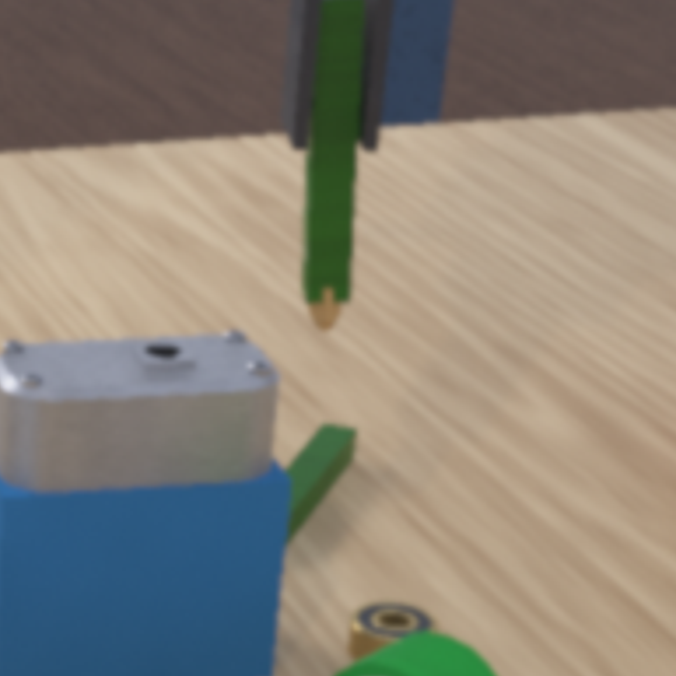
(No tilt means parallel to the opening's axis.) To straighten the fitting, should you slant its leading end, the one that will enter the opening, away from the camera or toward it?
toward

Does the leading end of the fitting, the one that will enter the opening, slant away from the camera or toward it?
away

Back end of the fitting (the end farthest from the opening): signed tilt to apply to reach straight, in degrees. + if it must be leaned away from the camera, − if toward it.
3.3°

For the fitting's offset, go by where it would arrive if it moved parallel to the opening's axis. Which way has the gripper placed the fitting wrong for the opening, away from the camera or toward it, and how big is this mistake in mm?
Away from the camera, 10.9 mm.

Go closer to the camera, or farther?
Closer.

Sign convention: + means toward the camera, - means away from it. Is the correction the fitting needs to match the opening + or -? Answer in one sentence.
The correction is +.

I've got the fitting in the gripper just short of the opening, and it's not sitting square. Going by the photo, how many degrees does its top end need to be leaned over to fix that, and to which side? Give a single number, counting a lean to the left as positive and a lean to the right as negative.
-3.4°

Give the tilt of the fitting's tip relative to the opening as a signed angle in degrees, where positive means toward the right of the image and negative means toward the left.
+3.4°

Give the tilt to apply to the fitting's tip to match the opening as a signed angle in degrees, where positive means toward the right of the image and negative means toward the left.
-3.4°

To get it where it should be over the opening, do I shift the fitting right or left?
left
